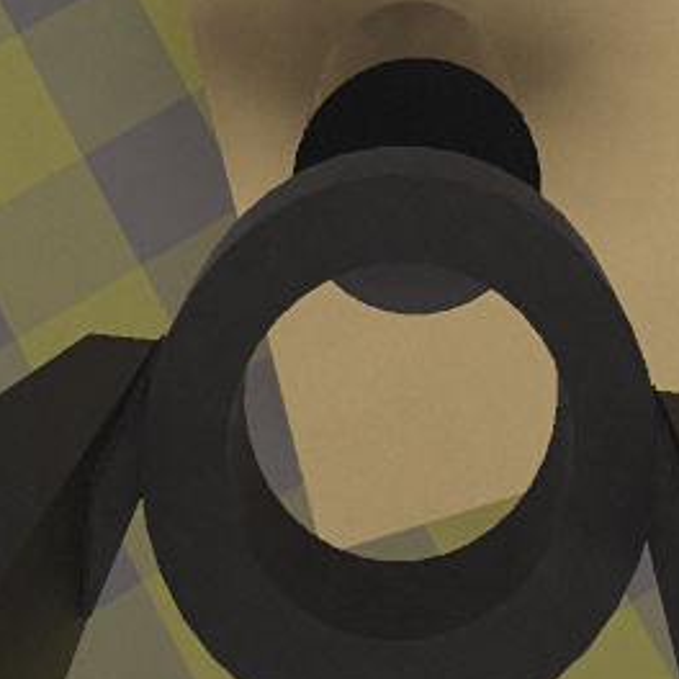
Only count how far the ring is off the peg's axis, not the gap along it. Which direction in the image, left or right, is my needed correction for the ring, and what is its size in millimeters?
Right, 1.8 mm

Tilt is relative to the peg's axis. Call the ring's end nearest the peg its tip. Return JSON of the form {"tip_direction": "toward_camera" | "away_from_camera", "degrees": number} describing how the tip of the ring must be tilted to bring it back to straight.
{"tip_direction": "toward_camera", "degrees": 3}

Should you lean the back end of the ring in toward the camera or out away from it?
away

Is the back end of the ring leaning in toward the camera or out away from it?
toward

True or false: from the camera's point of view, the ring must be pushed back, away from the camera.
False

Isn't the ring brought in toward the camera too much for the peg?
No

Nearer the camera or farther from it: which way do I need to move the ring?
Nearer the camera.
